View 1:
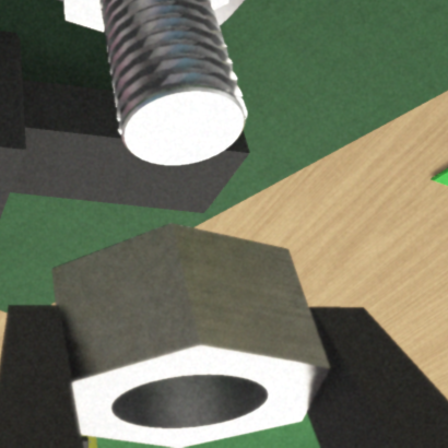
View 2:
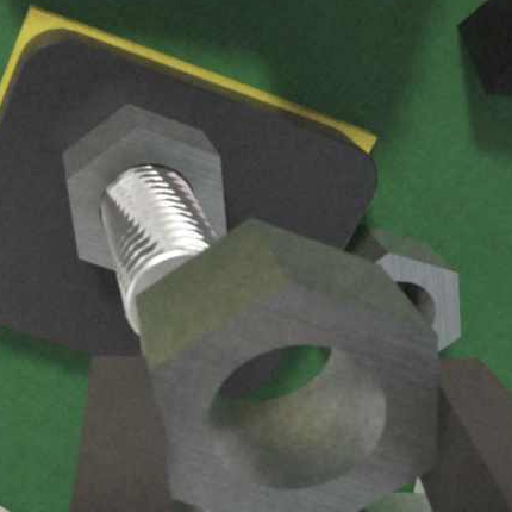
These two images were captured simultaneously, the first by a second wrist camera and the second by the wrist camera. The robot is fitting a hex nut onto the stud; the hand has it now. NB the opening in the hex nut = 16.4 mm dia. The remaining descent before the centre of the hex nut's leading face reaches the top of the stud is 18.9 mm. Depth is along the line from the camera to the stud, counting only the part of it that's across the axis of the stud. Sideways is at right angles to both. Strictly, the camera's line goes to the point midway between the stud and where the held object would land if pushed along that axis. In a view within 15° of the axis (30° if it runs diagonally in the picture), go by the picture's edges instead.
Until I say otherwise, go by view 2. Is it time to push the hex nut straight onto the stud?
No. Shift the hex nut 6.5 mm to the left and 4.3 mm away from the viewer. Then guide it straight on.
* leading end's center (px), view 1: (163, 288)
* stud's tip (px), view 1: (183, 130)
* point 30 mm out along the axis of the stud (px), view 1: (235, 356)
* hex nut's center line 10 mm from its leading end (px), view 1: (181, 370)
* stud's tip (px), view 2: (183, 302)
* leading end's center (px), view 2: (259, 338)
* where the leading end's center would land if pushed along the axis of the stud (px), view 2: (218, 258)
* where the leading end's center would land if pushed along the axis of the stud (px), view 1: (140, 161)
